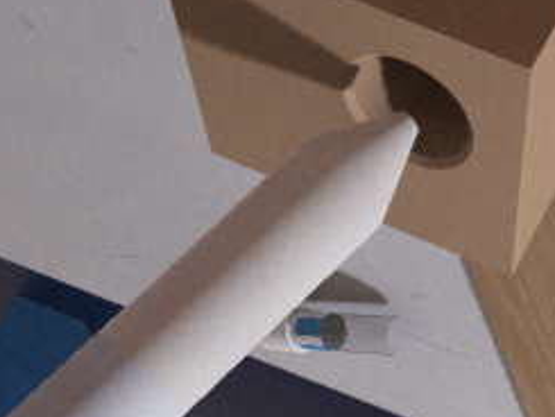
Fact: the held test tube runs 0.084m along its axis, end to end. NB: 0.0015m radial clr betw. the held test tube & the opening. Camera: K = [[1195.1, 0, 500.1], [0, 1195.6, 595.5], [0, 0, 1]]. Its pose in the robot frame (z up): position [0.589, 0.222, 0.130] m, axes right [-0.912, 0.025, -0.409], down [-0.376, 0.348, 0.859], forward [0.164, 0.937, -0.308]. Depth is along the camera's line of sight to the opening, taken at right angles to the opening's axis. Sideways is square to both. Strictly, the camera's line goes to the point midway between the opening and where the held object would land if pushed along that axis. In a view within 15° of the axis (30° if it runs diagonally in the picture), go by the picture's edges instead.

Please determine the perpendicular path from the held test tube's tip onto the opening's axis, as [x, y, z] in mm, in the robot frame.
[1.0, 0.9, 0.0]
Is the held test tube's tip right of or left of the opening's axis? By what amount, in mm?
right, 0.5 mm
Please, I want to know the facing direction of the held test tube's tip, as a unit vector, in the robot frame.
[-0.30, -0.05, -0.95]
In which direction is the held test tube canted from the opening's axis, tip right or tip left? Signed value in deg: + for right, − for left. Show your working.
Tip at [408, 122]
30 mm back along its center line: [219, 300]
If it were straight, that would be at [285, 331]
The difference has a component of 73.5 px left
At about 9.77 px/mm, that's 73.5 / 9.77 = 7.5 mm
Its back end leans asin(7.5 / 30) = 14° that way, so its tip points right
=> 14
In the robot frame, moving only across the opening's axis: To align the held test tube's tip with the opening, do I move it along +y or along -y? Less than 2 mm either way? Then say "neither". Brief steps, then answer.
Move right ≈ -0.5 mm, along [-0.90, 0.44, 0.00]
Move farther from the camera ≈ 1.2 mm, along [0.44, 0.90, 0.00]
y: -0.5 × 0.44 + 1.2 × 0.9 = 0.9 mm
=> neither
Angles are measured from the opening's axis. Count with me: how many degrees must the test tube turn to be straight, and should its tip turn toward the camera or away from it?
11 degrees, away from the camera.
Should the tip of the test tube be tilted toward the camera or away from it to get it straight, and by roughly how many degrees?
Away from the camera, 11°
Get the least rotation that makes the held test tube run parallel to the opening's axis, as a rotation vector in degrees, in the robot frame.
[3, -18, 0]
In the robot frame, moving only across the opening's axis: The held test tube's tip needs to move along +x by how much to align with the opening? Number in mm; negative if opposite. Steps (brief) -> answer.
Move right ≈ -0.5 mm, along [-0.90, 0.44, 0.00]
Move farther from the camera ≈ 1.2 mm, along [0.44, 0.90, 0.00]
x: -0.5 × -0.9 + 1.2 × 0.44 = 1.0 mm
=> 1.0
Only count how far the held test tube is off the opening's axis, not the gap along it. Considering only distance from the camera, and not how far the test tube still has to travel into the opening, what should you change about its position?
Move it farther from the camera
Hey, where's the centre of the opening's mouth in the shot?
[407, 114]
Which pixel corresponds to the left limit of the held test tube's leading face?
[399, 111]
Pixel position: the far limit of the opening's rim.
[388, 146]
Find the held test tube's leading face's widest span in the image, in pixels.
28 px
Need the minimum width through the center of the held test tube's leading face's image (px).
11 px
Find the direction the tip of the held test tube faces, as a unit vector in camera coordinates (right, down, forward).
[0.67, -0.72, 0.20]
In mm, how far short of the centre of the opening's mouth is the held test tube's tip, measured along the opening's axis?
1.6 mm
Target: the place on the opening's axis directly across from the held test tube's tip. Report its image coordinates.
[401, 125]
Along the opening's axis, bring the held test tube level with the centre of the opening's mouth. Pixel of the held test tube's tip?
[414, 111]
